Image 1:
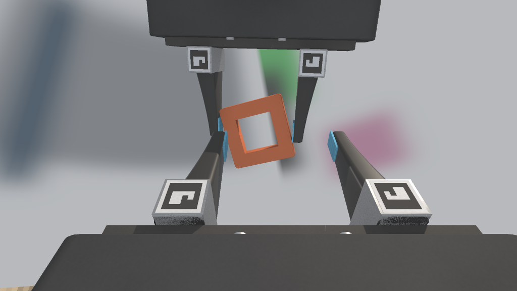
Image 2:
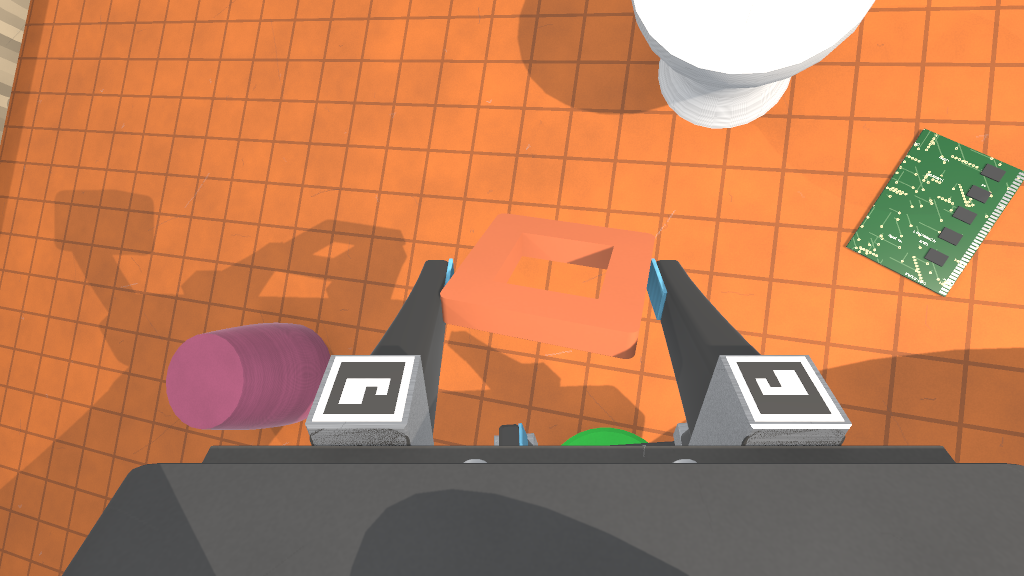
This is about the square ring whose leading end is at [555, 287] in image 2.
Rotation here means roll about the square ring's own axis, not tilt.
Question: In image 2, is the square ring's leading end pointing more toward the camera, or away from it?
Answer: Away
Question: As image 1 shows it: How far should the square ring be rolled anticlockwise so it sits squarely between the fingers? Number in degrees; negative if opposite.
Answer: -17
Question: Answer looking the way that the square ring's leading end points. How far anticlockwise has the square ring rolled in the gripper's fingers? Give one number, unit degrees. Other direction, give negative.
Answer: -17
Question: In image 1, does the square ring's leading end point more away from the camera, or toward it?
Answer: Toward
